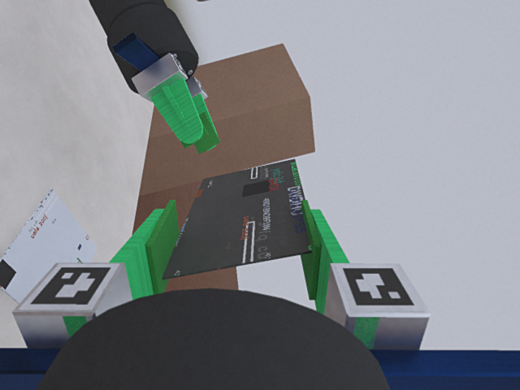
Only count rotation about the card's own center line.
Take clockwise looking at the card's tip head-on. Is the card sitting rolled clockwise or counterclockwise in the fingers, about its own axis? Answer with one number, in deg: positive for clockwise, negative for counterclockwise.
14
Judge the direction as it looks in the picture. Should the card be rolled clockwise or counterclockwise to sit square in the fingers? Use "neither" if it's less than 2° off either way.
Clockwise
